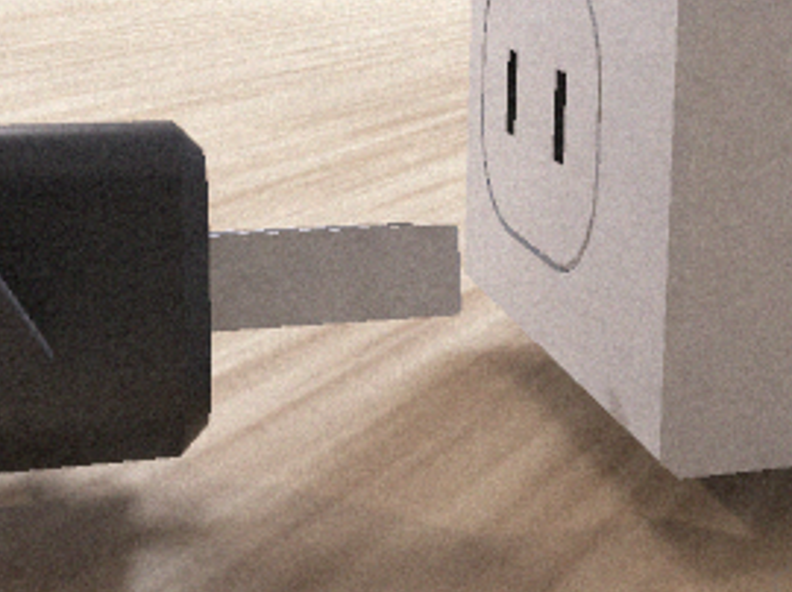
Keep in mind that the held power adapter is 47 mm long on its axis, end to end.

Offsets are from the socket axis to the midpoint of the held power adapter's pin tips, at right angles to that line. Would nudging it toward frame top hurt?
No
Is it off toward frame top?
No
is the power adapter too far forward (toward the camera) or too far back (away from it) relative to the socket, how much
too far forward, 10.0 mm
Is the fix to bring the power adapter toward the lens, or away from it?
Away from the lens, 10.0 mm.
